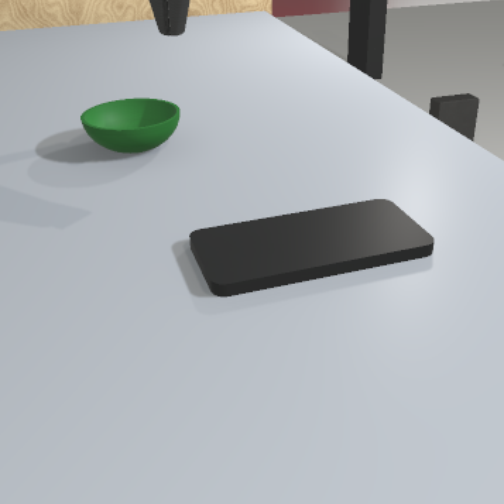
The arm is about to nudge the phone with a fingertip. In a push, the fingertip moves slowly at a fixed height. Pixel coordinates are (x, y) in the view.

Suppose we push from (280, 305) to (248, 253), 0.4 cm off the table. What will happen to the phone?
It slides, and turns clockwise by about 25° (seen from above).
